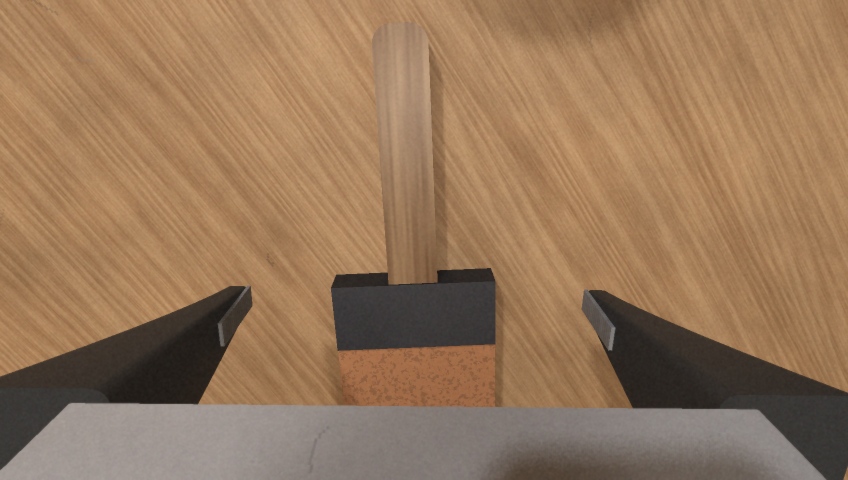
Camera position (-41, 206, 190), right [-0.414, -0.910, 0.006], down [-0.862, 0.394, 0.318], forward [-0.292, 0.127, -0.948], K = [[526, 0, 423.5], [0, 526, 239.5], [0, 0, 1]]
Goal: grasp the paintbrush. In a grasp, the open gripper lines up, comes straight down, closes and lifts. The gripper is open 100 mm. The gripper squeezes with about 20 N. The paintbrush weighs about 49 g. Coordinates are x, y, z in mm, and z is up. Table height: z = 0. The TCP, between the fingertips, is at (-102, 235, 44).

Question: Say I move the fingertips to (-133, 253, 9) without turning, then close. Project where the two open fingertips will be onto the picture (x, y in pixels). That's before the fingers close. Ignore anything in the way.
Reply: (281, 341) and (538, 343)

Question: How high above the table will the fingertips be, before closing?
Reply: 9 mm

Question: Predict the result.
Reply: It's held firmly, and lifts cleanly.
